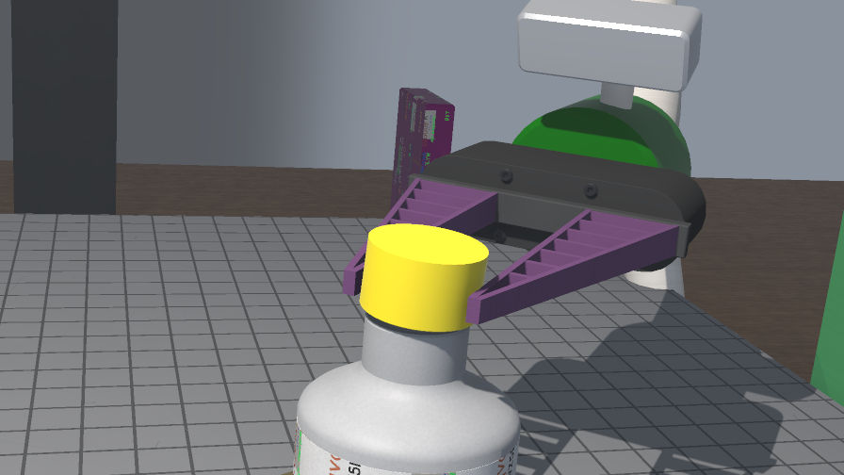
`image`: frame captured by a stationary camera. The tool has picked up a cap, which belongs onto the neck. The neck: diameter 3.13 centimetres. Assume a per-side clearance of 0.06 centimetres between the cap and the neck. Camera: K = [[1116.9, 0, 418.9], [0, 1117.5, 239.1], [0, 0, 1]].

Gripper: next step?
Swing the cap's top 3 degrees left, pivoting on its lower end. Then guide it straight on.
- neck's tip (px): (417, 316)
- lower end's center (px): (418, 308)
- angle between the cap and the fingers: 90 degrees
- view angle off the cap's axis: 69 degrees
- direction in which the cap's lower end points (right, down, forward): [-0.14, 0.94, 0.30]
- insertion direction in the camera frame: [-0.08, 0.96, 0.27]
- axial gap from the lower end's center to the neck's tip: 3 mm
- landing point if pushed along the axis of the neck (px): (417, 316)
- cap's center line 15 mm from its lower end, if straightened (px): (422, 260)
